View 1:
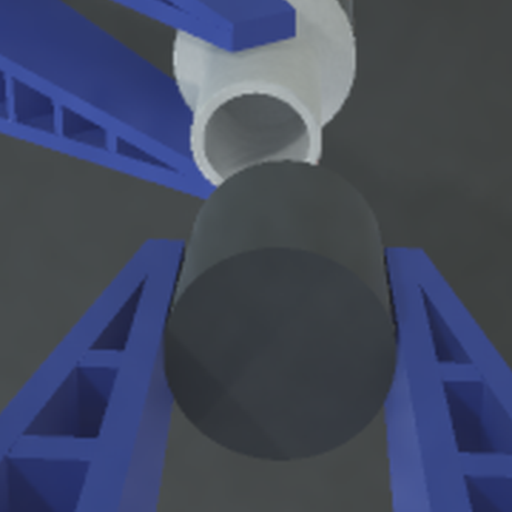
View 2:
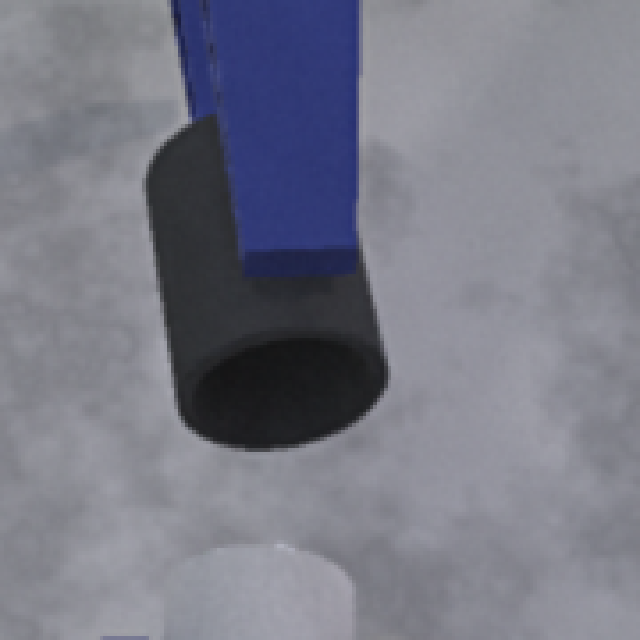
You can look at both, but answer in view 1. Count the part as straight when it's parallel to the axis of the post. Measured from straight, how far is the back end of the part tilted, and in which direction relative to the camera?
9.7°, toward the camera
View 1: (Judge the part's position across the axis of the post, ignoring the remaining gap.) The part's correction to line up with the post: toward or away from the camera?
Toward
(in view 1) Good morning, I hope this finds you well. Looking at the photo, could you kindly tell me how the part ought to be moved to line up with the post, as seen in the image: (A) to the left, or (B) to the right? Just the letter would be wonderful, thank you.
A
